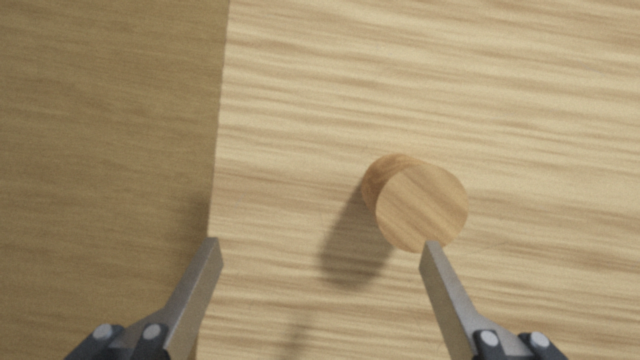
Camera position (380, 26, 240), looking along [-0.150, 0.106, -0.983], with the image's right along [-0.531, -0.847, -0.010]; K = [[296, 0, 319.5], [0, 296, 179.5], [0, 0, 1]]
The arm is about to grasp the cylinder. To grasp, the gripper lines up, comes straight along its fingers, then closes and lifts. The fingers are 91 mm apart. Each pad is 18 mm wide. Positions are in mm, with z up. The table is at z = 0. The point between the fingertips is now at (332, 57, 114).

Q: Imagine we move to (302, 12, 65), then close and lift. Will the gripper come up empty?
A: No

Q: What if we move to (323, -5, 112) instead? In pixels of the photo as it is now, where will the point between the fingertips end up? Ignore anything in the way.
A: (449, 197)

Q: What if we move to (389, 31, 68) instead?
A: (306, 115)

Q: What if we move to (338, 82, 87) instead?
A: (276, 244)

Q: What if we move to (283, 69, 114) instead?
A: (352, 345)
